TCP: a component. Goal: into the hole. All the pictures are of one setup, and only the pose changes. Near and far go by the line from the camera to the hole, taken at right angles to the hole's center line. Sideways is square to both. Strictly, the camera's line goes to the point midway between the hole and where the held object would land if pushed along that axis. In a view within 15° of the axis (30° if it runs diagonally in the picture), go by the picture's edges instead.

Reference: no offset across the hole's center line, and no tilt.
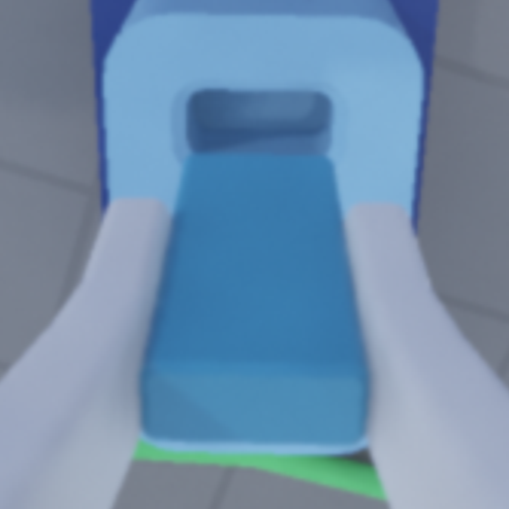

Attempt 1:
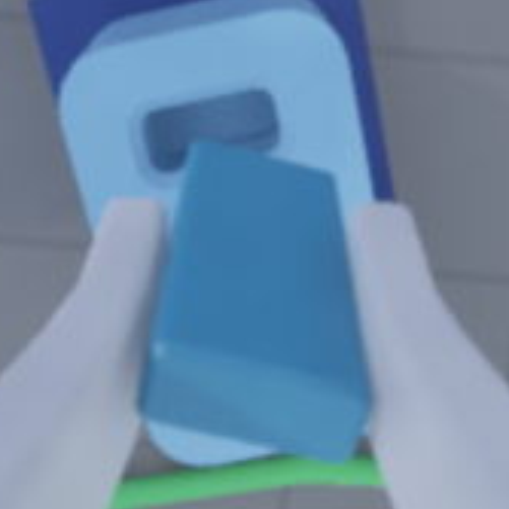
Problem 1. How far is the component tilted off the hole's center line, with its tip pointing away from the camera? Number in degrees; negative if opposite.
-5.8
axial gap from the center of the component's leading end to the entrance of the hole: 28.3 mm

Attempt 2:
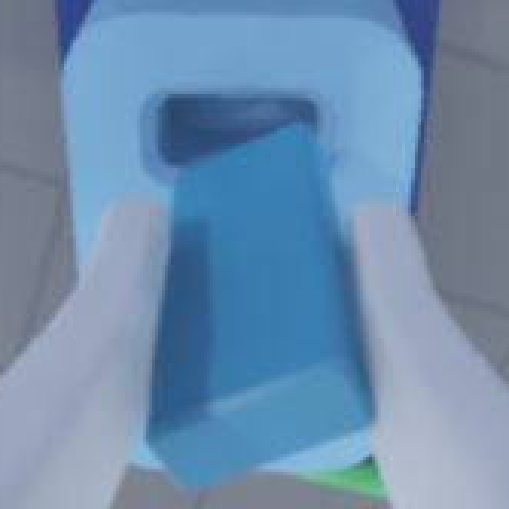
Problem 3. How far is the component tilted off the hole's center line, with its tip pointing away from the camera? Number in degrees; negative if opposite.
-0.2
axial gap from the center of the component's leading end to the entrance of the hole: 4.7 mm

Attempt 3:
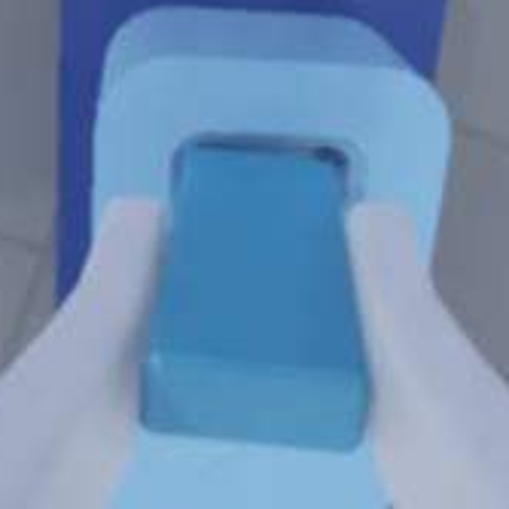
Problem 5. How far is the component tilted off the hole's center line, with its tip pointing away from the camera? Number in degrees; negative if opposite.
-0.2
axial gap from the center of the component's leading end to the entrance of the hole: 1.3 mm

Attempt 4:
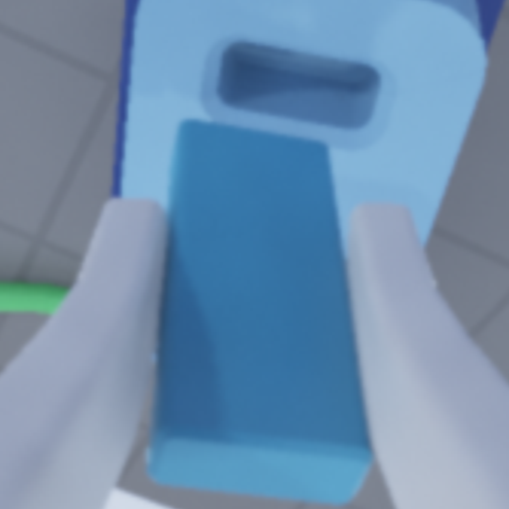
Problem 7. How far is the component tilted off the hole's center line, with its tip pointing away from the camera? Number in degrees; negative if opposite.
-0.1
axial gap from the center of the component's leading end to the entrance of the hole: 11.6 mm

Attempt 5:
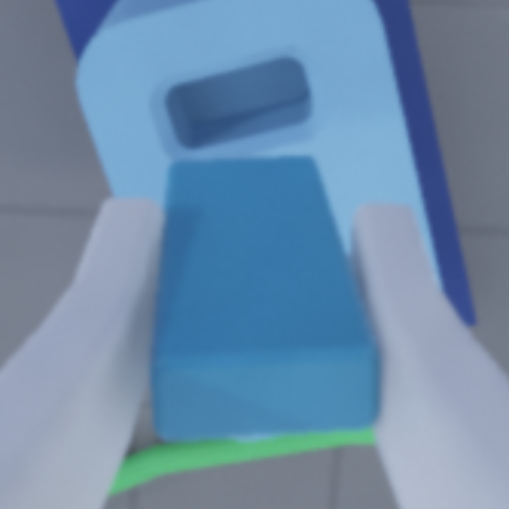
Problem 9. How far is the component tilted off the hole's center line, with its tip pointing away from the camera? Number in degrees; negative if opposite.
1.6
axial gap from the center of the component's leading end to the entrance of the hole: 21.4 mm

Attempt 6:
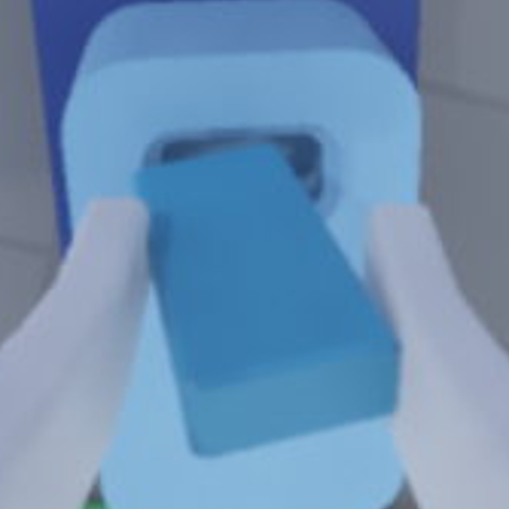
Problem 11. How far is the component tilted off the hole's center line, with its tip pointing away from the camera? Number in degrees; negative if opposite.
-1.0
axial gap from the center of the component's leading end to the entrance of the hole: 1.8 mm

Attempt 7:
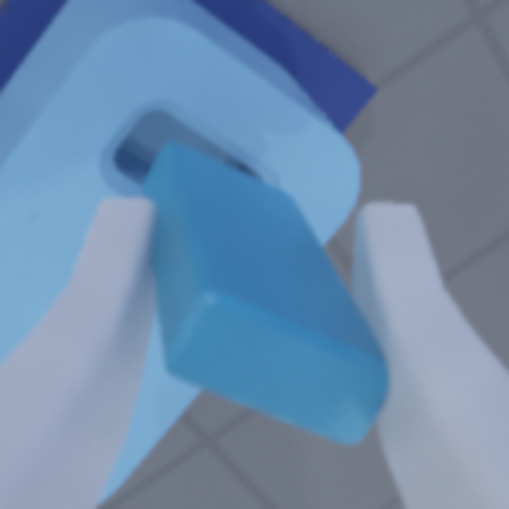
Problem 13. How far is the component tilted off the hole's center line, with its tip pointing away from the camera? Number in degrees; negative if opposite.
8.2
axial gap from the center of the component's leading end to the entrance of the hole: 10.1 mm
